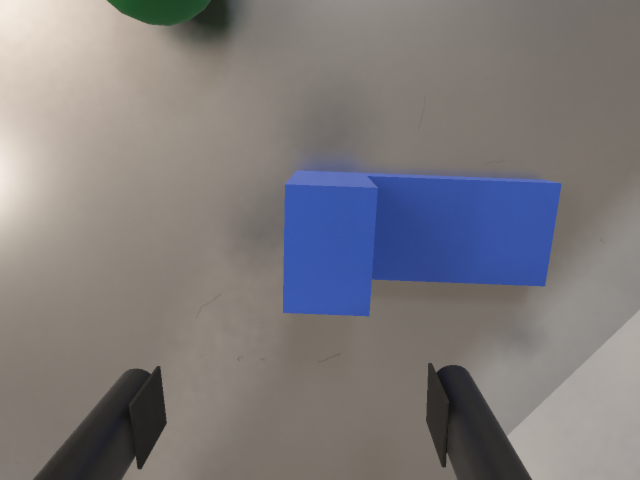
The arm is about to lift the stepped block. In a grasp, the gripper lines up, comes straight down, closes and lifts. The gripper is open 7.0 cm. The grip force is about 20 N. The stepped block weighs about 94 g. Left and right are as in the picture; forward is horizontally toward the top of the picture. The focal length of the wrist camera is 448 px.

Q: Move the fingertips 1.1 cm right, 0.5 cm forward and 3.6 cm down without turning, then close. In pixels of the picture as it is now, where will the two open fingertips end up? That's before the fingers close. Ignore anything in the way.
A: [232, 323] and [437, 320]

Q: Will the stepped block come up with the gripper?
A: Yes
